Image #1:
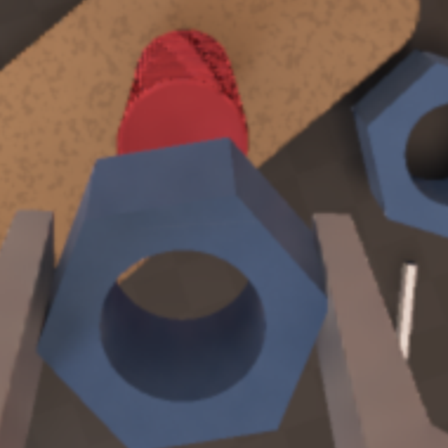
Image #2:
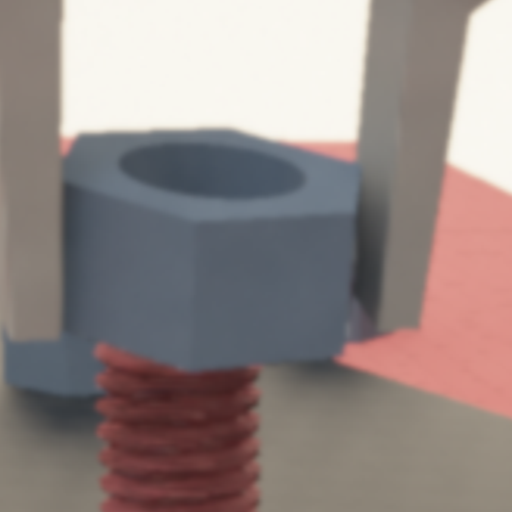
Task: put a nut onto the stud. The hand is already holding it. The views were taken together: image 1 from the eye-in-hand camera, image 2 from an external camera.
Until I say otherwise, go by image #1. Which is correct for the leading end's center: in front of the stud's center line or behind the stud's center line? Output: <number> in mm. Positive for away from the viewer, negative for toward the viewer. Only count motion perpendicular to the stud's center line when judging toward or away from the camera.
13.4

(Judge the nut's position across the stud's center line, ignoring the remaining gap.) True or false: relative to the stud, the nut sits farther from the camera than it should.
True

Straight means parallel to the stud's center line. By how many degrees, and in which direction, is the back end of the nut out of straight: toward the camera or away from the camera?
9°, away from the camera

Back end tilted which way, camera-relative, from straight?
Away from the camera.
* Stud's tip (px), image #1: (183, 145)
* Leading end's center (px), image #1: (182, 252)
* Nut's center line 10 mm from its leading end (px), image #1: (182, 294)
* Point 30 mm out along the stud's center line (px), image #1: (182, 214)
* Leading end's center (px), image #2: (207, 314)
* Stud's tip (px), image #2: (179, 345)
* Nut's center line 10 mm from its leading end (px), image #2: (210, 230)
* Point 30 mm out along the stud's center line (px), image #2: (175, 90)
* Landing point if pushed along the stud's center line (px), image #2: (207, 370)
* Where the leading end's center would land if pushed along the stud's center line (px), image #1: (182, 236)

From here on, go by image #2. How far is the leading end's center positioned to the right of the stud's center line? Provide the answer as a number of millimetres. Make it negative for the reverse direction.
3.2

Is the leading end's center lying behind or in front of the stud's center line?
In front

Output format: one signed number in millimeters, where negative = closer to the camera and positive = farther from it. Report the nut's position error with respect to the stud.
-13.0
